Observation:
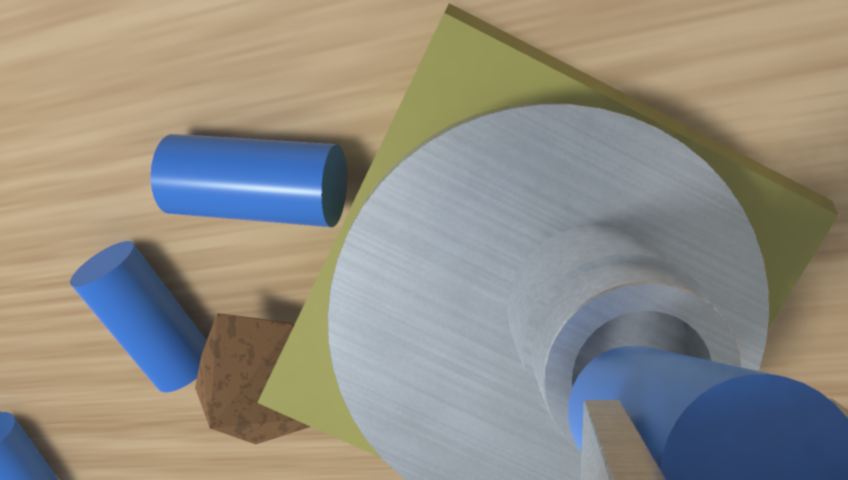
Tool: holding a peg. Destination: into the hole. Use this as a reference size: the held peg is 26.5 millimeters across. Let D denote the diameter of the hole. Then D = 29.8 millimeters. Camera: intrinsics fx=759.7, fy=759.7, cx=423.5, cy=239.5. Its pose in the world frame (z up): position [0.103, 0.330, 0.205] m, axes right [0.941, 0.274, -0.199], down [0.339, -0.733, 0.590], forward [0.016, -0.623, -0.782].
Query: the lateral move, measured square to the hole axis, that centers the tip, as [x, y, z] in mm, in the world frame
[3.0, 3.8, -2.1]

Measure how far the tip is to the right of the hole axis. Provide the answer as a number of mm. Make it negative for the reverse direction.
-4.3

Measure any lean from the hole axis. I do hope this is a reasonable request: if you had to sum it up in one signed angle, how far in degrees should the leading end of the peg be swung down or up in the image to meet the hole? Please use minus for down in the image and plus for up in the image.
+17°

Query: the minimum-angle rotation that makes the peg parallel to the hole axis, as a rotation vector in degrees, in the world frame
[16, 4, -3]

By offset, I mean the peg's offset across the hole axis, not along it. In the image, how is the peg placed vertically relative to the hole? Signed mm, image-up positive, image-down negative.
-3.1 mm

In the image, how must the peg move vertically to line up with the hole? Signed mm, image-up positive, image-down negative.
+3.1 mm

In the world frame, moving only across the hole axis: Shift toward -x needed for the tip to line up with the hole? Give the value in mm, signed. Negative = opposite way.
-3.0

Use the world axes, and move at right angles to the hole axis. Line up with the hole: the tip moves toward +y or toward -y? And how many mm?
3.8 mm +y

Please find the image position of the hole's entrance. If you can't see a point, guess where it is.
[642, 377]

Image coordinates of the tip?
[634, 412]

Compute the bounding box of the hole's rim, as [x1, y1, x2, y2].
[572, 310, 712, 442]

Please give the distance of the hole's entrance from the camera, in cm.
17.0 cm

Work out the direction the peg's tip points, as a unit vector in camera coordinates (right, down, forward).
[-0.01, 0.07, 1.00]

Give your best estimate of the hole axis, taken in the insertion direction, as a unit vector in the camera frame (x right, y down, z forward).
[0.00, -0.21, 0.98]

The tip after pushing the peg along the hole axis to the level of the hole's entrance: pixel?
[621, 391]
